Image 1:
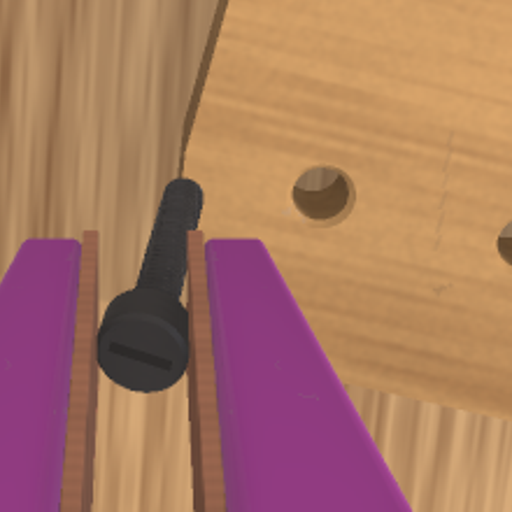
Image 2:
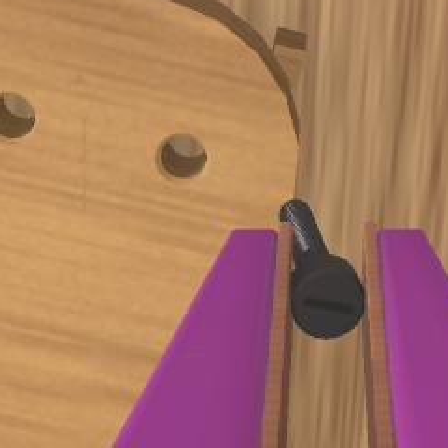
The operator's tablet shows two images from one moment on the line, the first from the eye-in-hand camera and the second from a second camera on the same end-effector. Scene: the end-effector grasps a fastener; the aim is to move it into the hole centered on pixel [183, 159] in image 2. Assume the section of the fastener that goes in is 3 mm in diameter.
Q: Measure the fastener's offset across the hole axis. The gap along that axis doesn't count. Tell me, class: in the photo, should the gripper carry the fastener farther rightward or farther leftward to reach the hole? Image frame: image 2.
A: It should carry it farther leftward.
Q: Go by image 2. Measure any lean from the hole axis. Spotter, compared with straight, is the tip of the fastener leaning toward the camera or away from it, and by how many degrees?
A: Away from the camera, 7°
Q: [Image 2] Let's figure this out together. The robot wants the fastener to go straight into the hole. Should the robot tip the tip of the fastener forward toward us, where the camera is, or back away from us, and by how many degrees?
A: Forward toward us, 7 degrees.
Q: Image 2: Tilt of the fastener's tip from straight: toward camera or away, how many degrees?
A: Away, 7°
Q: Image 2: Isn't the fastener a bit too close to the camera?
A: No
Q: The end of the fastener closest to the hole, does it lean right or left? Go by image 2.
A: It leans left.
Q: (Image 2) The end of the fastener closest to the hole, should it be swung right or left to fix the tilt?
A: It should be swung right.
